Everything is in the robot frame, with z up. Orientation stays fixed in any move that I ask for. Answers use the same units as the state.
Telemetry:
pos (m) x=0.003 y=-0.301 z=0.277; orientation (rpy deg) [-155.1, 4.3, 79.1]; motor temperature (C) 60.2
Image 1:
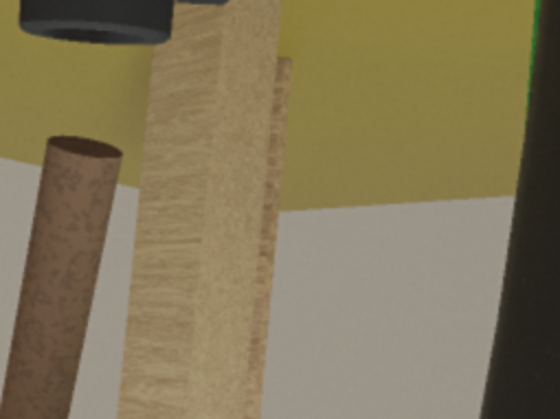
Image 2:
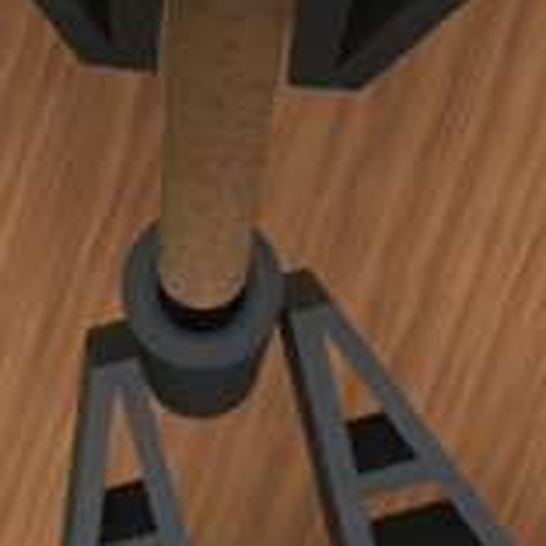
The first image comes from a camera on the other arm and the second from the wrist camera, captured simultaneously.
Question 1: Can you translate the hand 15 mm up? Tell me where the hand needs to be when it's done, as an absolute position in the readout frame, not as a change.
x=0.003 y=-0.301 z=0.292
